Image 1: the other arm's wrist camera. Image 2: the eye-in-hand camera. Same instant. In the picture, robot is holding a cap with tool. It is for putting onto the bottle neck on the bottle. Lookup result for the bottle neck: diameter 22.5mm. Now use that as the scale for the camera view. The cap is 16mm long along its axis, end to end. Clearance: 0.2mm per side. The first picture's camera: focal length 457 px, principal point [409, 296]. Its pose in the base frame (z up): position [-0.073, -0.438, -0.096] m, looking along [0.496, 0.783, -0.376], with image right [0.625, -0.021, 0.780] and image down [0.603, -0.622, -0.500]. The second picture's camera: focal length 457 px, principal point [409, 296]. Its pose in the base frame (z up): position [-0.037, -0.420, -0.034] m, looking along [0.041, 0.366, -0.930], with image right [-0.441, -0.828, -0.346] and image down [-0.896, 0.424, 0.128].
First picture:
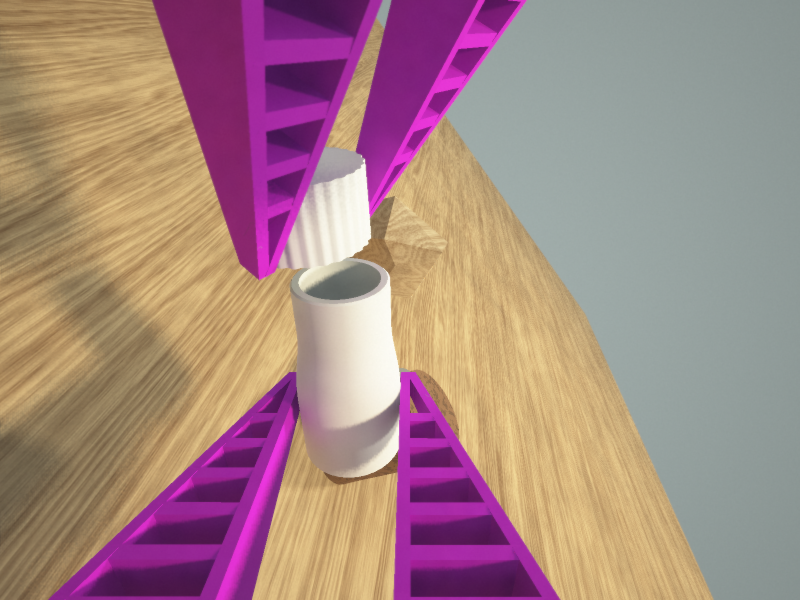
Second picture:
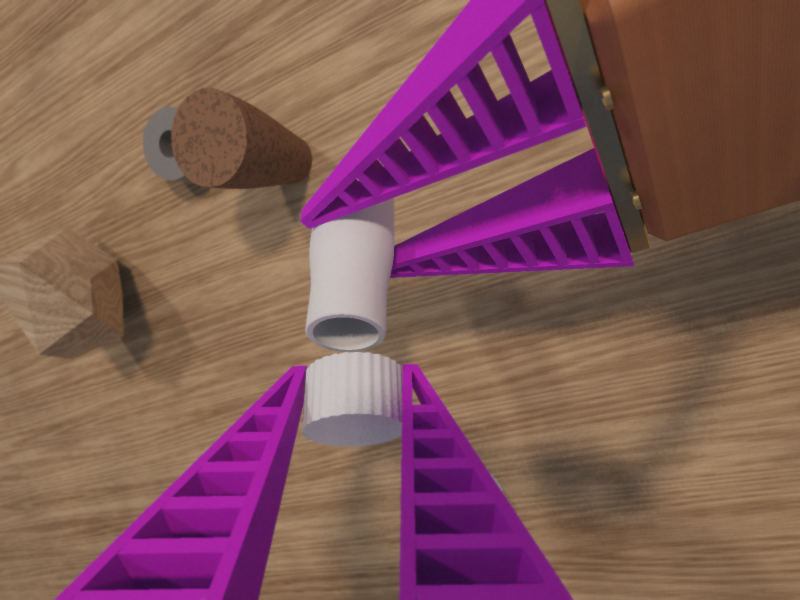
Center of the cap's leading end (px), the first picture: [309, 238]
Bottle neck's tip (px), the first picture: [340, 278]
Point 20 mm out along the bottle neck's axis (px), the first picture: [332, 192]
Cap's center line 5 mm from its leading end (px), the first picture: [305, 217]
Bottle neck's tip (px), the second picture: [346, 334]
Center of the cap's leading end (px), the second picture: [354, 373]
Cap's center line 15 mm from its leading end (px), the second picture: [354, 427]
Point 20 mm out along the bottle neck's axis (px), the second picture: [340, 403]
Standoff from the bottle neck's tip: 9 mm
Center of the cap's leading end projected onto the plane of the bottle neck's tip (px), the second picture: [356, 344]
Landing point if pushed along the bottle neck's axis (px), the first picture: [313, 276]
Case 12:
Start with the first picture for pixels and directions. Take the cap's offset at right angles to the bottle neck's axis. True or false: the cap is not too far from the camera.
False
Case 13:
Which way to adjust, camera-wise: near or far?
Near.
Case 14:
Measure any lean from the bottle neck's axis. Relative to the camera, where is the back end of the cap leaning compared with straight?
Toward the camera
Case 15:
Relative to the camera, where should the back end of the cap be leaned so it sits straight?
Away from the camera
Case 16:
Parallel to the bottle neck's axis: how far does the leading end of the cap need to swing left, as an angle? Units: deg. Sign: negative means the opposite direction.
2
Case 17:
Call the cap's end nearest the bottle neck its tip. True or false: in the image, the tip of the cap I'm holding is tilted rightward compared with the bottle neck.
True
